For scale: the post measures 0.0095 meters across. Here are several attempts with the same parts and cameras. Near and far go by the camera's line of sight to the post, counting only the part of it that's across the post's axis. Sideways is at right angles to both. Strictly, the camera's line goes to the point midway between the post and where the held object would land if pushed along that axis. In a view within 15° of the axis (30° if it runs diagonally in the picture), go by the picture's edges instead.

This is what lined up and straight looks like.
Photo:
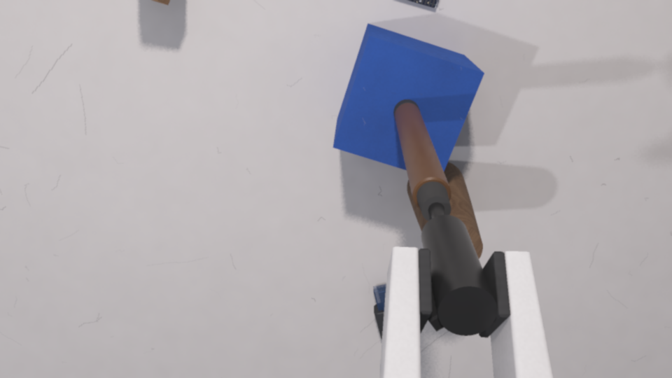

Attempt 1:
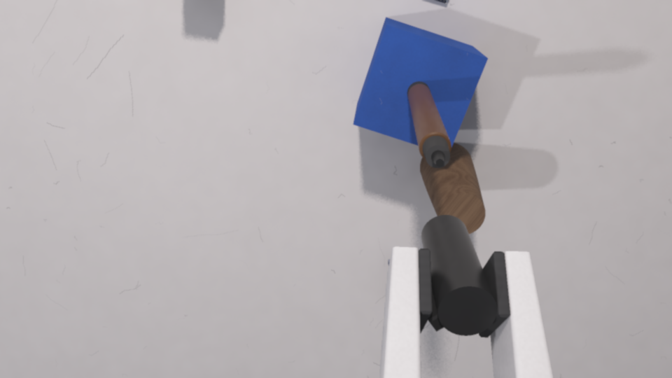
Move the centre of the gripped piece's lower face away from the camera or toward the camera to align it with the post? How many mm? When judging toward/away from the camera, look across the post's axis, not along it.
3.0 mm toward
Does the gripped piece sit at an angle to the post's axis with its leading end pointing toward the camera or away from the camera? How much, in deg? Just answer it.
2° toward
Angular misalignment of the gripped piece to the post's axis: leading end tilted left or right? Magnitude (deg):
2° left
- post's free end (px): (439, 162)
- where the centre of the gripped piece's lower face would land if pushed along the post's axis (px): (429, 174)

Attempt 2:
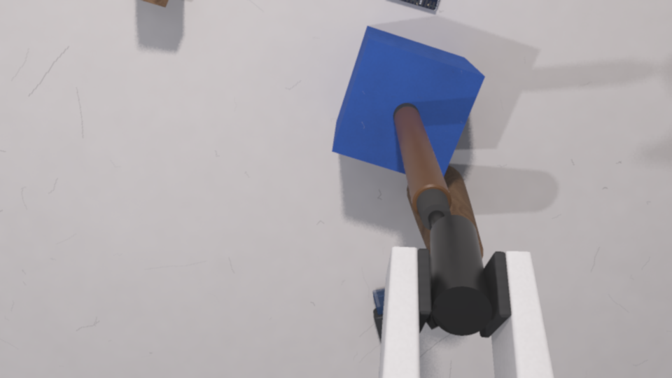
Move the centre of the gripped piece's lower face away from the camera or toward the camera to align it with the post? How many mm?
0.1 mm away
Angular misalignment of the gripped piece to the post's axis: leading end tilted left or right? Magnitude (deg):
5° right
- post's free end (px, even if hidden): (439, 228)
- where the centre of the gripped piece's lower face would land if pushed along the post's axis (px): (449, 225)

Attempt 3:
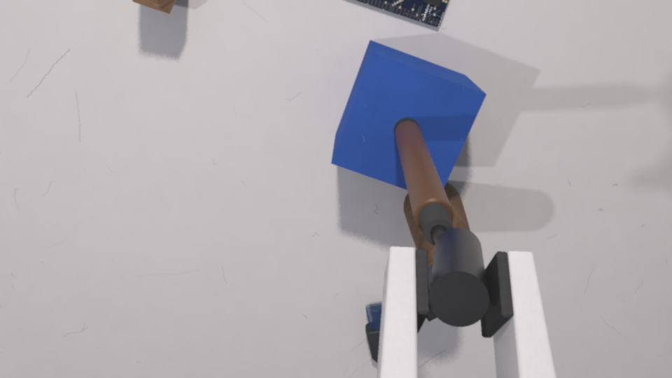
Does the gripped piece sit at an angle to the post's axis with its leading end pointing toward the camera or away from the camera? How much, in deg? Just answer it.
12° away
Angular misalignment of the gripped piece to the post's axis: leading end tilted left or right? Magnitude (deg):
6° right
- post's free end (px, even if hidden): (442, 243)
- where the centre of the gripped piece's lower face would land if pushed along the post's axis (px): (455, 241)

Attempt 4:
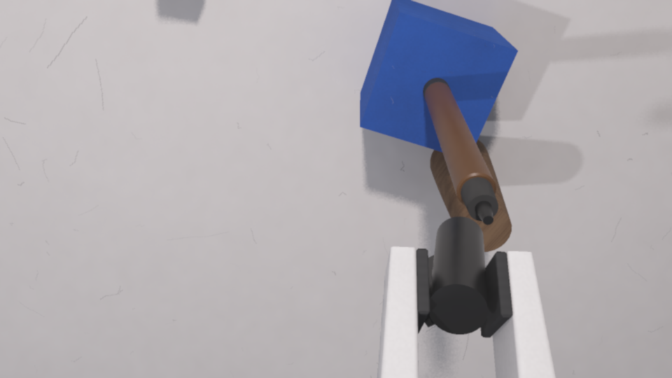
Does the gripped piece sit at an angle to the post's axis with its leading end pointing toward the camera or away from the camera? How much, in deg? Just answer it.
9° away
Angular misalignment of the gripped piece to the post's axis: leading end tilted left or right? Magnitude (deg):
7° right
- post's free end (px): (488, 220)
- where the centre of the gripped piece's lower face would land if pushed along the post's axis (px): (455, 222)

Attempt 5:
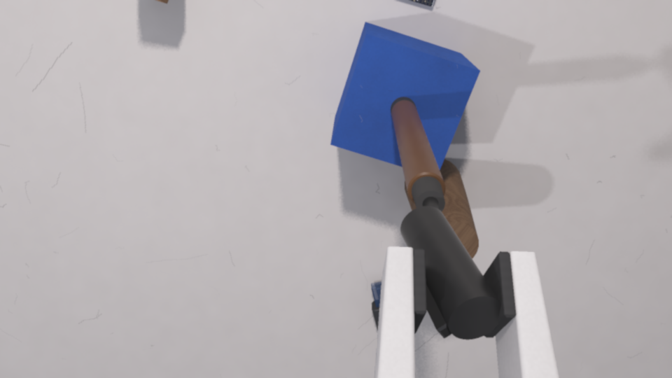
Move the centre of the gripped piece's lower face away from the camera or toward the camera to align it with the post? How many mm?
3.7 mm away
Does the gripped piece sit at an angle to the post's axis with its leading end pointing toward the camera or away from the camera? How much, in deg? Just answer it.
12° toward
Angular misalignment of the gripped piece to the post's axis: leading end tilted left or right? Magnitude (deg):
10° left
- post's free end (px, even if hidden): (433, 213)
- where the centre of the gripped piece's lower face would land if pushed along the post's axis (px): (417, 205)

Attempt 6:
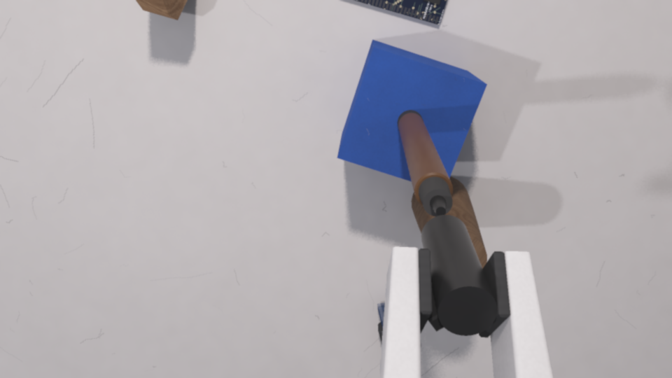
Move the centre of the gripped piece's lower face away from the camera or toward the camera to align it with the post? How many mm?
2.5 mm toward
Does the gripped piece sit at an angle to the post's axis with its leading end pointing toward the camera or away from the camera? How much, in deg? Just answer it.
4° toward
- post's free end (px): (440, 211)
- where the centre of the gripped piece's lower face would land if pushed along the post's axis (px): (439, 220)

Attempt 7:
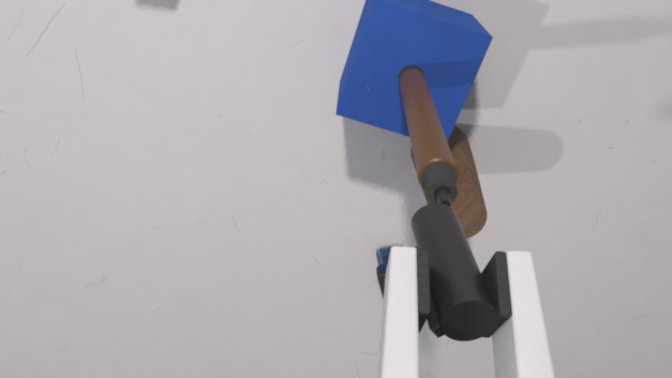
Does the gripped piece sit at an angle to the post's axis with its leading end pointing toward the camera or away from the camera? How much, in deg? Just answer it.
8° toward
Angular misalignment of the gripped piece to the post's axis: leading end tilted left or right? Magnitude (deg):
4° left
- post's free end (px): (445, 205)
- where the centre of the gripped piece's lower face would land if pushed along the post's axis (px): (430, 205)
